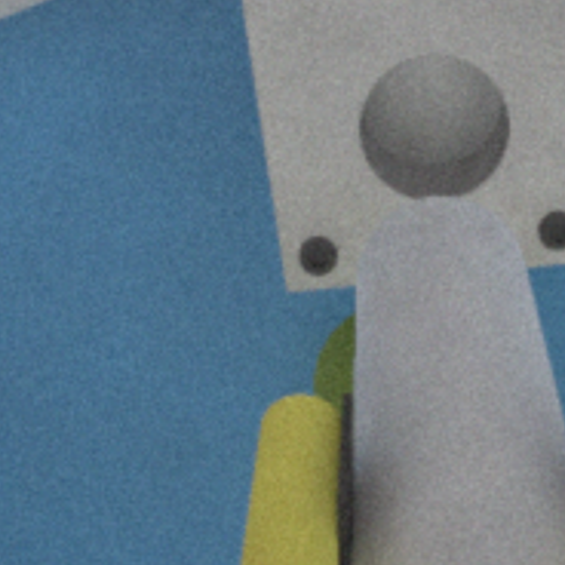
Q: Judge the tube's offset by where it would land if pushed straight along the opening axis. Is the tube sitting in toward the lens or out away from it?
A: out
